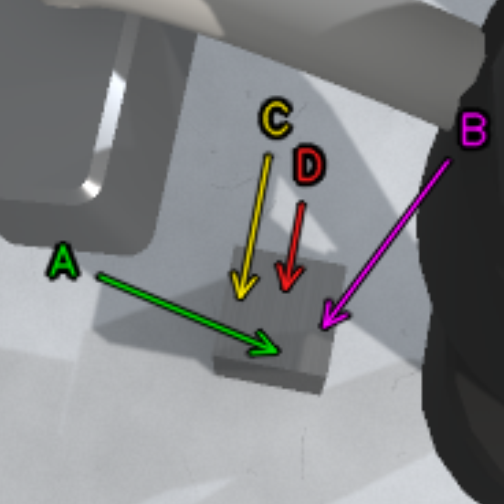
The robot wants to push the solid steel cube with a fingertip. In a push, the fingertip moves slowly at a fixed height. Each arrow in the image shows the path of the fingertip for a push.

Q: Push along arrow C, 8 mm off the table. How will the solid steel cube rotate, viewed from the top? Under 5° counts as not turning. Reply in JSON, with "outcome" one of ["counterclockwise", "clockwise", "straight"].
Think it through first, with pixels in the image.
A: The push goes from (268, 156) to (240, 297).
In the image, it goes mostly down.
The center of mass is at (278, 322). Projected to the push's height, it's at (278, 327).
The push's line passes left of the center of mass.
Pushing down, left of the center of mass, turns it counterclockwise.
Answer: {"outcome": "counterclockwise"}
